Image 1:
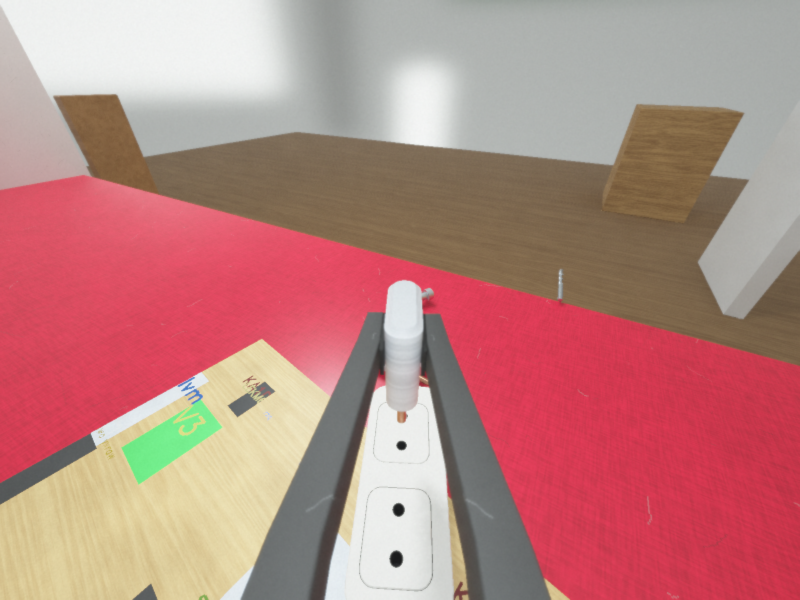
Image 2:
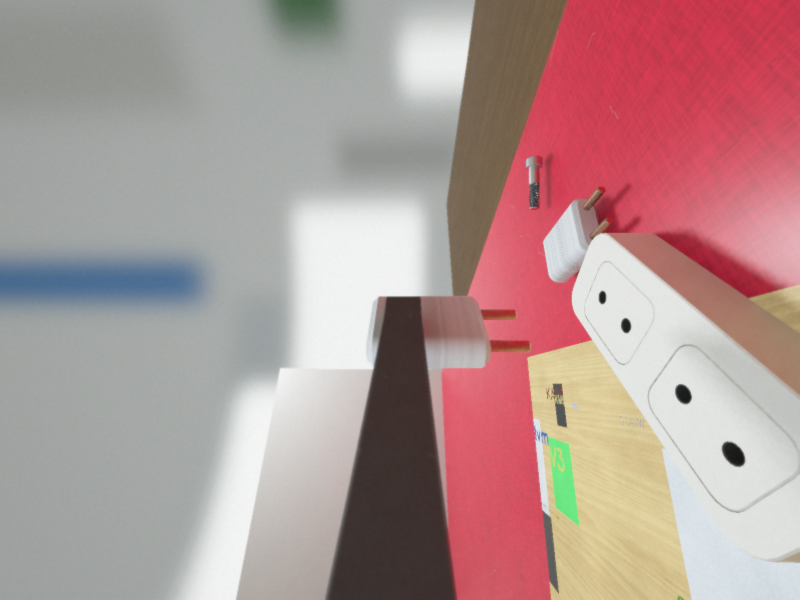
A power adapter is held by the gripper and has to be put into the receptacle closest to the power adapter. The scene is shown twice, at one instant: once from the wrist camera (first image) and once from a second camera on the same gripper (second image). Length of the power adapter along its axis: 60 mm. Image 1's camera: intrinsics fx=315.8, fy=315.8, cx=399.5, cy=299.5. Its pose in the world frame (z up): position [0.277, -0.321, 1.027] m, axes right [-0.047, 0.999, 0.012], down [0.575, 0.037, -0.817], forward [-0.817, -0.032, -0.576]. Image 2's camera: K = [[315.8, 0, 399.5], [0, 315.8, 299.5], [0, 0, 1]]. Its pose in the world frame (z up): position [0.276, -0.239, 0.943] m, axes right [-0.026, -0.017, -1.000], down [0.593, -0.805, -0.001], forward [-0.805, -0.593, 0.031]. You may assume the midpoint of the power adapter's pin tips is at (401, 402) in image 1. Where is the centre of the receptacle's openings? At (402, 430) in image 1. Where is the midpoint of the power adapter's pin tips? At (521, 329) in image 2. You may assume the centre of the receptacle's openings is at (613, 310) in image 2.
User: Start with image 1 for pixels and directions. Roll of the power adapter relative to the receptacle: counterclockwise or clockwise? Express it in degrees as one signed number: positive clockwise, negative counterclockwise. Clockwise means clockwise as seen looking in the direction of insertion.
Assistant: -1
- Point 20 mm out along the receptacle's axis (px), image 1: (402, 409)
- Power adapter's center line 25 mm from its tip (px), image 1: (402, 366)
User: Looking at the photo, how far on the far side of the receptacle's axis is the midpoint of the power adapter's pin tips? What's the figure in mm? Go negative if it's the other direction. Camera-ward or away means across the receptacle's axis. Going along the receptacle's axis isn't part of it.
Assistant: -12
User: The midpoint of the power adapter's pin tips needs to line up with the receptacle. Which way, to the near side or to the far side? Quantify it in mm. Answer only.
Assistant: 12 mm to the far side
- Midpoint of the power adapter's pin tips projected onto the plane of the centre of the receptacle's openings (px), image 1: (400, 449)
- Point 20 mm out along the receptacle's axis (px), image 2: (565, 310)
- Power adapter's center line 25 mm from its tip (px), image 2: (458, 329)
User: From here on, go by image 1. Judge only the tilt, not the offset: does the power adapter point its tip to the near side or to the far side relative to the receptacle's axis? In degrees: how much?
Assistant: 0 degrees
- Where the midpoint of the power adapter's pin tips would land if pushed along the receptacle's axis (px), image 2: (628, 330)
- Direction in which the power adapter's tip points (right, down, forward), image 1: [-0.01, 0.82, 0.58]
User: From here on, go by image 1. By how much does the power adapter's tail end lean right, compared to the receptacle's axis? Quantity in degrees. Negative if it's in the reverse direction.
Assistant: 0
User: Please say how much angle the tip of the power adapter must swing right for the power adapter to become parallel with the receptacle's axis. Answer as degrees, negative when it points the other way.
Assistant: 0
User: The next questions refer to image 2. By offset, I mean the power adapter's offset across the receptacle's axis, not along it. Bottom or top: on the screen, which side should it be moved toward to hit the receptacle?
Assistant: top
